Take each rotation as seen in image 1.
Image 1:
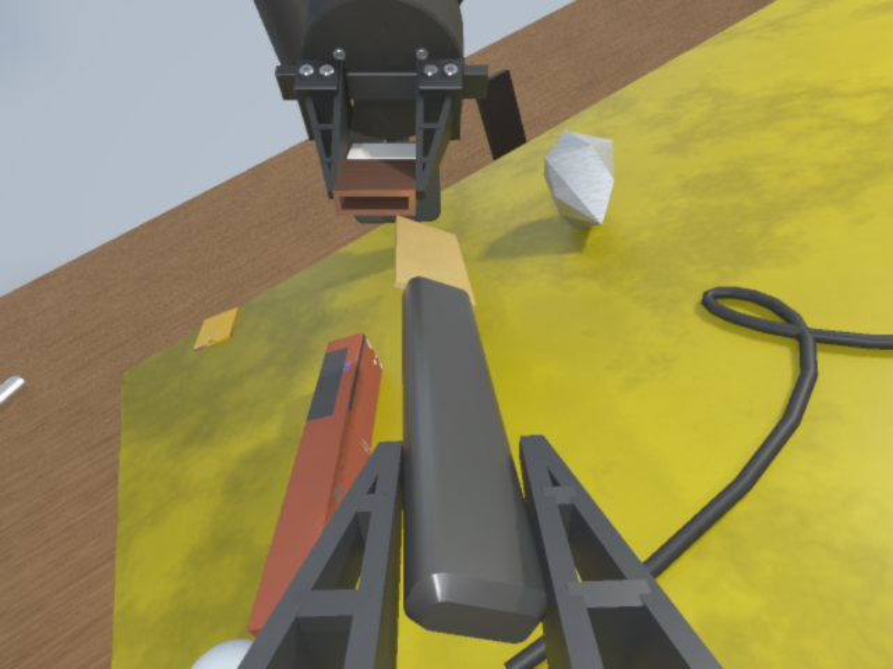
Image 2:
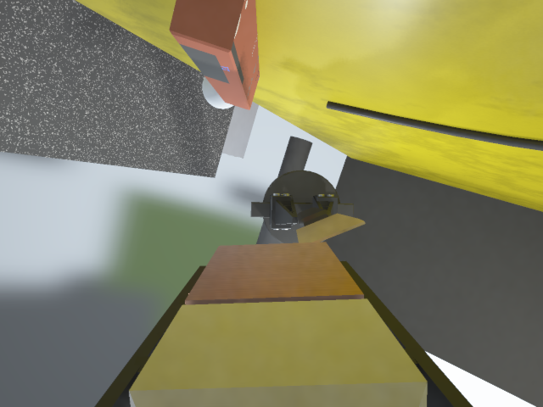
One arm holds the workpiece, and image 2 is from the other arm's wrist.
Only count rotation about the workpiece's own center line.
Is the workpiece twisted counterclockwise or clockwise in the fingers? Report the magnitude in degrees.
23 degrees clockwise
